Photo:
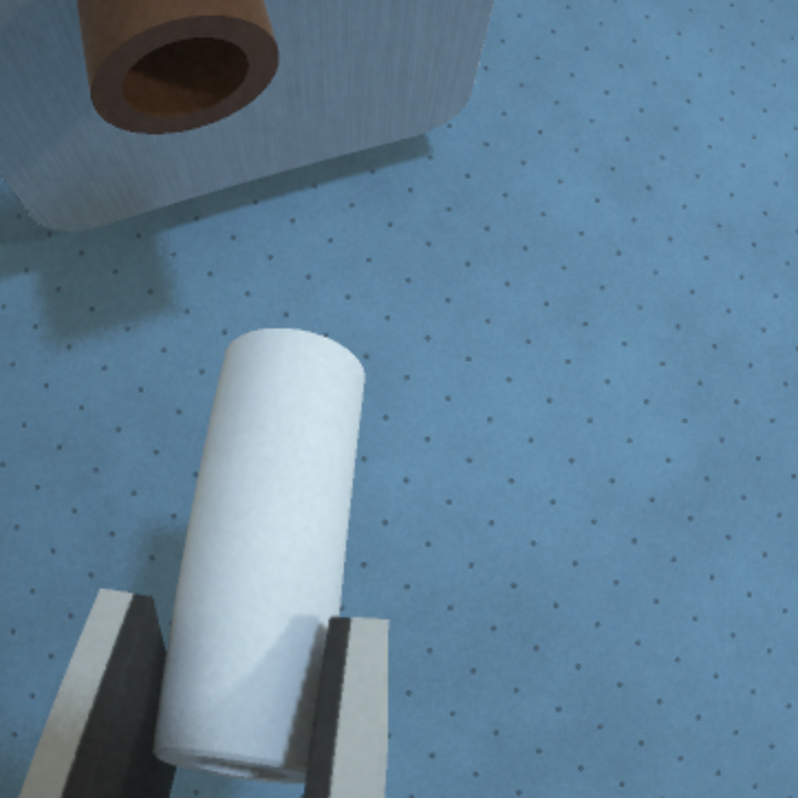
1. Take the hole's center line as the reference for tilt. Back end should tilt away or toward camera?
away
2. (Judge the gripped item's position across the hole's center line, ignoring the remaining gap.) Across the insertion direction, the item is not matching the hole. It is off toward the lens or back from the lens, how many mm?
Back from the lens, 1.8 mm.
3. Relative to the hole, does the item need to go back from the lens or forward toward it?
Forward toward the lens, 1.8 mm.
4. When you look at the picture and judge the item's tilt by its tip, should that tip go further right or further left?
The tip should go further left.
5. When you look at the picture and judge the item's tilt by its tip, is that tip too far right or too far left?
The tip is too far right.
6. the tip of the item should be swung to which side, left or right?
left
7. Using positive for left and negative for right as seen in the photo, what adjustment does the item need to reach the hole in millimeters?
+3.5 mm
